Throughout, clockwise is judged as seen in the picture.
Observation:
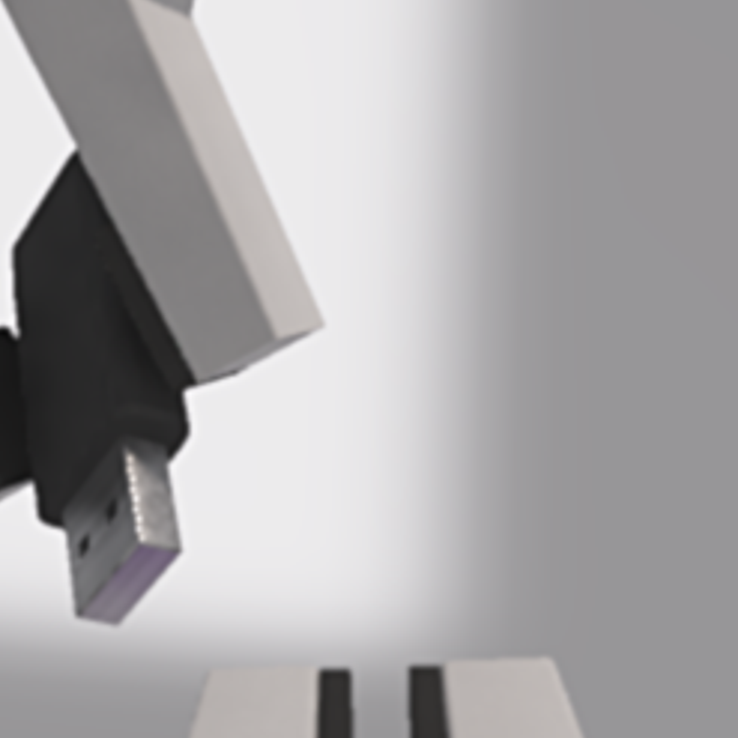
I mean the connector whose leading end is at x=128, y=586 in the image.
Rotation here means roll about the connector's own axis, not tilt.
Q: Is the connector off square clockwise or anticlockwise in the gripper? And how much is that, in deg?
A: anticlockwise, 28°
